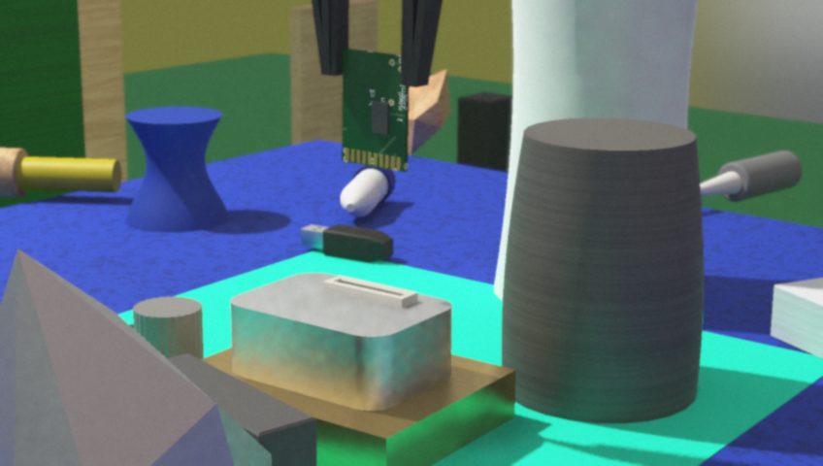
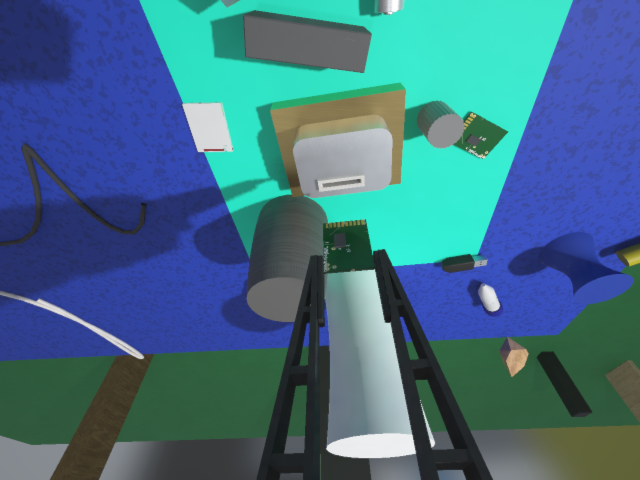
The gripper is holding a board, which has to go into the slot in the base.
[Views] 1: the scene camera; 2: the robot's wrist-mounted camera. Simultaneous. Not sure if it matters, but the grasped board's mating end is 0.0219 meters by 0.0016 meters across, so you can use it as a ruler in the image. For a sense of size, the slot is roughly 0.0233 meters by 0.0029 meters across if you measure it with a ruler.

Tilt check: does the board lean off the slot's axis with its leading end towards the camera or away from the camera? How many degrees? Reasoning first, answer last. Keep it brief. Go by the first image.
If it were straight, the board would be seen about 78° from end-on
It's seen about 78° from end-on
Its rear end leans 78 - 78 = 0°
So: 0 deg

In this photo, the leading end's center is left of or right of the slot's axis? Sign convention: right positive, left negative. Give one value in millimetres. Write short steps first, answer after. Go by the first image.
Leading end at (374, 166), slot at (370, 286)
Gap along the axis ≈ 35.0 mm
Pushed straight in, it lands at (374, 286)
Its miss has a component of 4.2 px right
Scale that way ≈ 3.51 px/mm
Offset = 4.2 / 3.51 = 1.2 mm
So: 1.2

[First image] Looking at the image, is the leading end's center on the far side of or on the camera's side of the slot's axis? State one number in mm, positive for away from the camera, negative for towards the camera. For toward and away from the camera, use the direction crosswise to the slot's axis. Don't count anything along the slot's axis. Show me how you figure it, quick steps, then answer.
The first image: leading end at (374, 166), slot at (370, 286)
The second image: leading end at (344, 222), slot at (341, 183)
Let g be the gap along the axis, d the offset away from the first image's camera, and s the offset to the right in the first image
s ≈ 1.2 mm
In the first image it looks 33.5 mm out along the axis: 0.96 g + 0.29 d = 33.5
In the second image it looks -0.9 mm across the axis (right is positive): 0.59 d - 0.8 s = -0.9
Solving: g = 34.9 mm, d = 0.1 mm
So: 0.1

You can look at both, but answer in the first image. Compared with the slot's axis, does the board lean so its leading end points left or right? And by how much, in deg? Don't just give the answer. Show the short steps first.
Leading end at (374, 166)
30 mm back along its center line: (375, 58)
If it were straight, that would be at (374, 58)
The difference has a component of 1.5 px right
At about 3.66 px/mm, that's 1.5 / 3.66 = 0.4 mm
Its rear end leans asin(0.4 / 30) = 1° that way, so its leading end points left
So: 1 deg left
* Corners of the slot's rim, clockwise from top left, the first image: (334, 280), (341, 278), (406, 292), (400, 295)
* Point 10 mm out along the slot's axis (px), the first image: (370, 253)
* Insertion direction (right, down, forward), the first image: [-0.01, 0.97, 0.26]
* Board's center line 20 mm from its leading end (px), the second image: (347, 250)
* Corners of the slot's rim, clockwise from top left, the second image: (322, 184), (360, 179), (360, 183), (322, 188)
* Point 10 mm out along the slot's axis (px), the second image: (342, 193)
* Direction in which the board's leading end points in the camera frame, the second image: [0.00, -0.67, 0.75]
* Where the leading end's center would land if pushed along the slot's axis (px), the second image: (340, 185)
